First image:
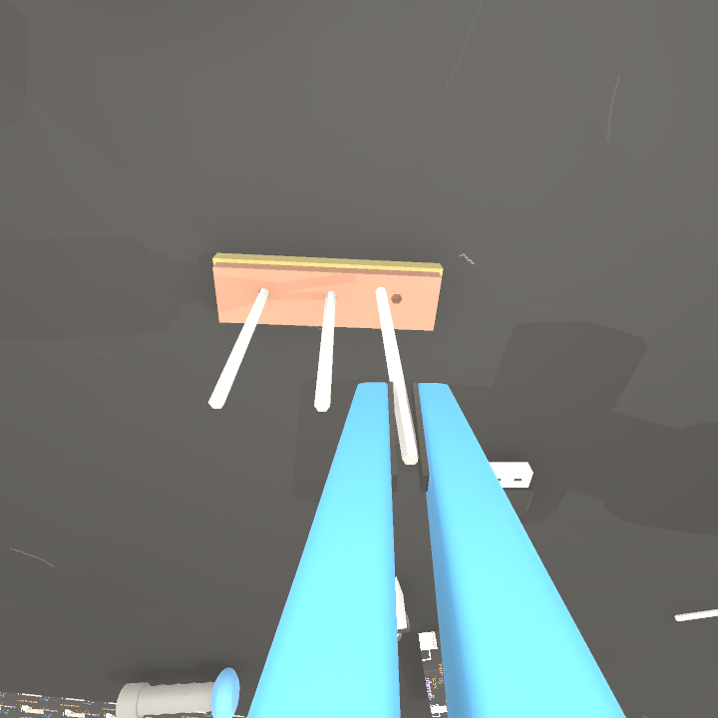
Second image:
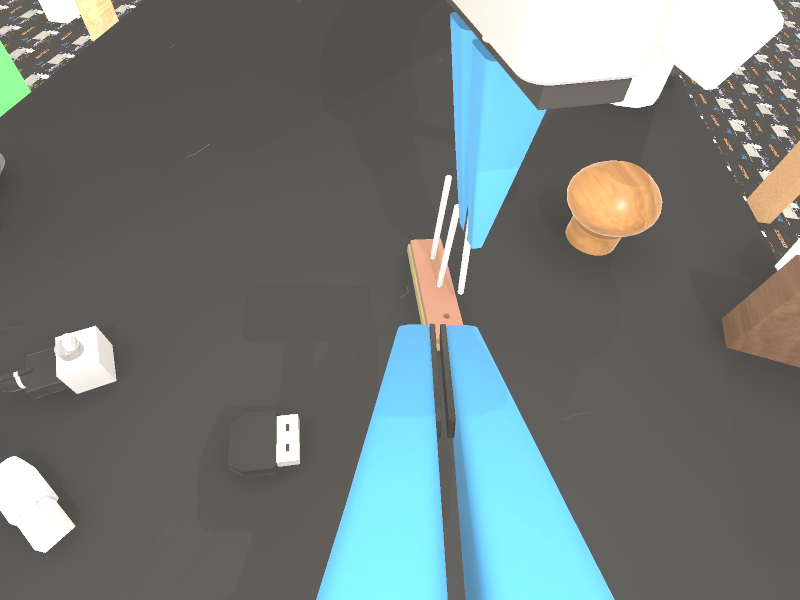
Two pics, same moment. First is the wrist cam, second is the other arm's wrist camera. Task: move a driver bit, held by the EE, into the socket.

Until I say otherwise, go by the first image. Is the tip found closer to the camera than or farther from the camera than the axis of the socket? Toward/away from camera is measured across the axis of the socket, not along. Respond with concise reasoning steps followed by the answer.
The first image: tip at [380, 291], socket at [396, 298]
The second image: tip at [460, 292], socket at [446, 315]
Let g be the gap along the axis, d the offset away from the first image's camera, and s the offset to the right in the first image
s ≈ -4.0 mm
In the first image it looks -3.3 mm out along the axis: 0.4 g + 0.92 d + 0.03 s = -3.3
In the second image it looks 13.6 mm out along the axis: 0.59 g - 0.53 d - 0.61 s = 13.6
Solving: g = 11.4 mm, d = -8.4 mm
=> Closer
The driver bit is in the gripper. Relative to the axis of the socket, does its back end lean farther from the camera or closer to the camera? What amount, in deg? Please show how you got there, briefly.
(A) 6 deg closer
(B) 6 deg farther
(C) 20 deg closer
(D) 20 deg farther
Tip at [380, 291]
50 mm back along its center line: [403, 415]
If it were straight, that would be at [400, 393]
The difference has a component of 23.6 px farther from the camera
At about 4.29 px/mm, that's 23.6 / 4.29 = 5.5 mm
Its back end leans asin(5.5 / 50) = 6° that way, so its tip points closer to the camera
=> B
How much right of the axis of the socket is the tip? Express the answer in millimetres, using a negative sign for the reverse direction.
-4.0
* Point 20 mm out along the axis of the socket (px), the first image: [403, 327]
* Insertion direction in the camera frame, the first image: [-0.03, -0.51, 0.86]
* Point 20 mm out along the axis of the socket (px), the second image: [453, 292]
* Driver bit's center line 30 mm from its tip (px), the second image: [466, 254]
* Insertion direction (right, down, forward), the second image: [-0.06, 0.60, 0.80]
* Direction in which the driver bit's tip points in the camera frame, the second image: [0.04, 0.57, 0.82]
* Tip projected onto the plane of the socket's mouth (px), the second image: [456, 305]
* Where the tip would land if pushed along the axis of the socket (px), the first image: [378, 277]
